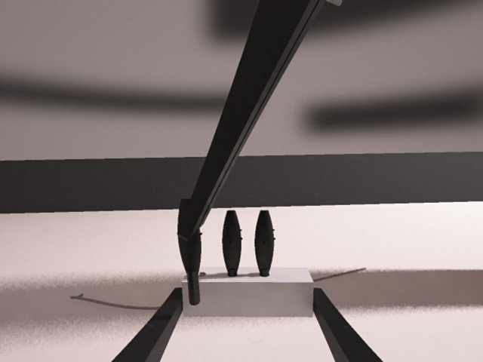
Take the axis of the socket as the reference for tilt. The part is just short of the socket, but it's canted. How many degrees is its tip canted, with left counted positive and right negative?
-2°

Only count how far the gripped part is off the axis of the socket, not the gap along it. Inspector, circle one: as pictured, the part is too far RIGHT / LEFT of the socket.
Left

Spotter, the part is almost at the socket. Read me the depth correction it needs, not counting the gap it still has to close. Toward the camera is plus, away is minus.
-21.2 mm

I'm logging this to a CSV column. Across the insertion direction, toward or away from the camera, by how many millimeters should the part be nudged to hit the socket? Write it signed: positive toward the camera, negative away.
-21.2
